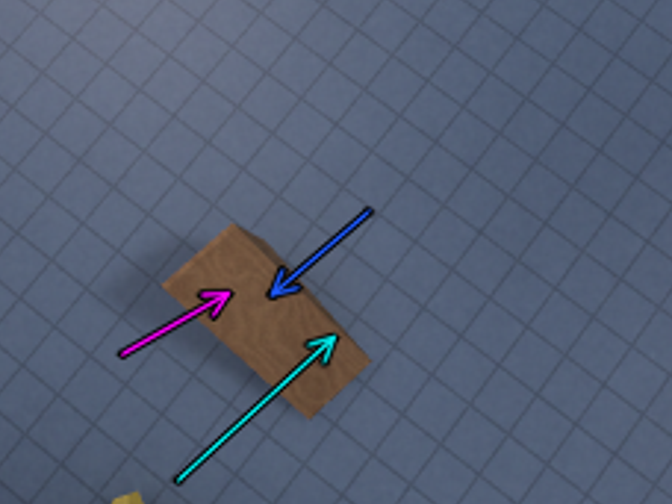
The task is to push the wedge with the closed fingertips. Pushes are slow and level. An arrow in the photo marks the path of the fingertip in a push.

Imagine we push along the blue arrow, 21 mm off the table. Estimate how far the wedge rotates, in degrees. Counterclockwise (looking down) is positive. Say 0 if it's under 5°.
0
